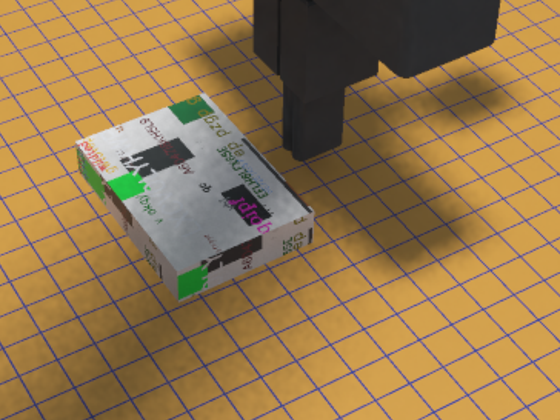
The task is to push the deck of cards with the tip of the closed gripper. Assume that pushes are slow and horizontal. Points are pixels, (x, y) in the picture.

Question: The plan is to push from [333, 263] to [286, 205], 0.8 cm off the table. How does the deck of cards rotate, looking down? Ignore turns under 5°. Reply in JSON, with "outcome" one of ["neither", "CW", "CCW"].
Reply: {"outcome": "CCW"}
